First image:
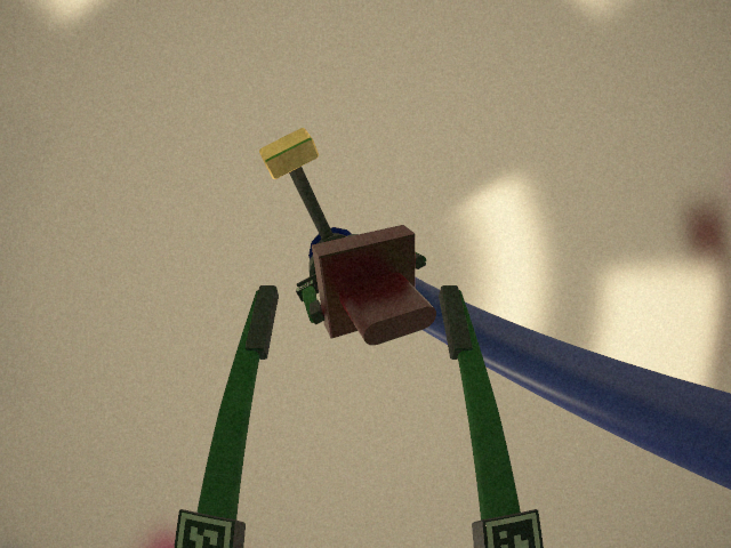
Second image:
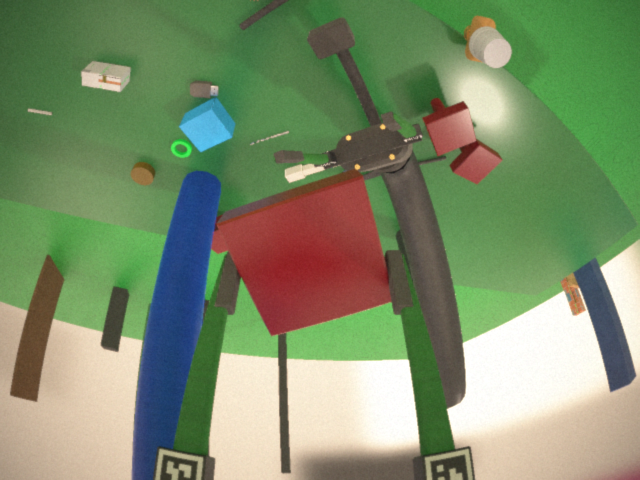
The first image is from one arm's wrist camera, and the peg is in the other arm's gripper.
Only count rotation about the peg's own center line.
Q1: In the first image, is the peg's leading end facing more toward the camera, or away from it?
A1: toward
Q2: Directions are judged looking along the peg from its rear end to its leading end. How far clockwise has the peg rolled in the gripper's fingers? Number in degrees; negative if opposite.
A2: -18
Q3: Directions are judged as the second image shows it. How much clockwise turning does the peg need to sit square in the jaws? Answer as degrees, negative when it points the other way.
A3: 18
